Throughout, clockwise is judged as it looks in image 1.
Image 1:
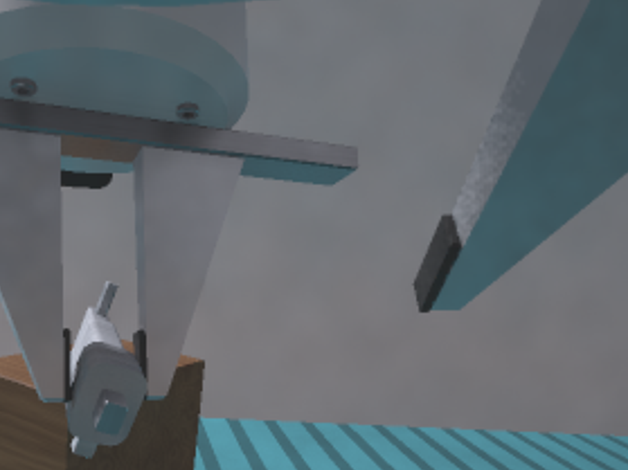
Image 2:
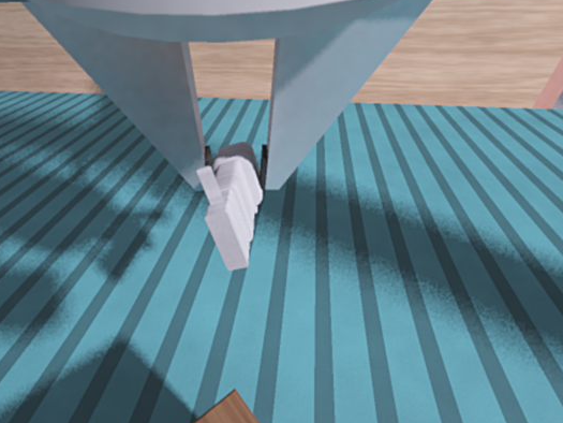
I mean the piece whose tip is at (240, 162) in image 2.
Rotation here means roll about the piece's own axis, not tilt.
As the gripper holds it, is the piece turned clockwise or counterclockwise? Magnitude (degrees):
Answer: 17° clockwise
